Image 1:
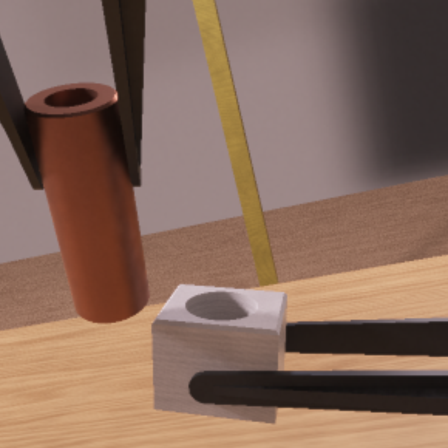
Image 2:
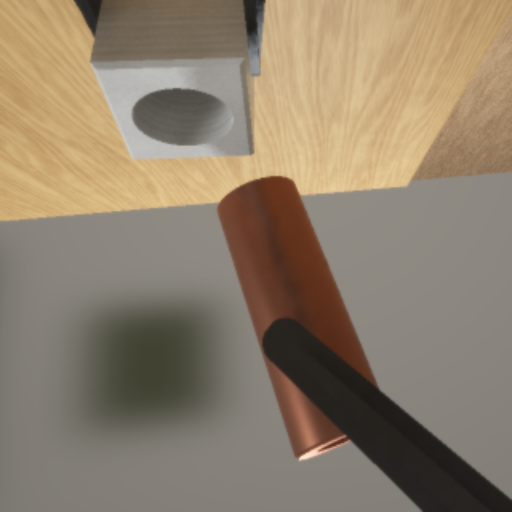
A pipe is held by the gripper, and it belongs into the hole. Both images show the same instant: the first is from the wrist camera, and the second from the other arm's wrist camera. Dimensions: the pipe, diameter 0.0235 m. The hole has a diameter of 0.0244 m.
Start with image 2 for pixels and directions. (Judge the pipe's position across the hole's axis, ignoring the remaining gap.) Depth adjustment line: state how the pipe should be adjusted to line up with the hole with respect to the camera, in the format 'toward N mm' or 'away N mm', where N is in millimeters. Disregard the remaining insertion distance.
toward 29.7 mm

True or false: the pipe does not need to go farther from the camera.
True

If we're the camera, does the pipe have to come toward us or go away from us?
toward us

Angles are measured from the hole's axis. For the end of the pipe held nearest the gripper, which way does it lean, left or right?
right

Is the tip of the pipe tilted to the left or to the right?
The tip is tilted to the left.

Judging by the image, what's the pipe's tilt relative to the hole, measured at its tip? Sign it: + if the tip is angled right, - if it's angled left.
-17°

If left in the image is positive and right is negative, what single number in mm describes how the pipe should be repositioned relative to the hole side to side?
+19.9 mm

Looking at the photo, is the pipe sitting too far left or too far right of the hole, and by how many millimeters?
Too far right, 19.9 mm

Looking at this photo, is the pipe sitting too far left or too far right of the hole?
It's sitting too far right.
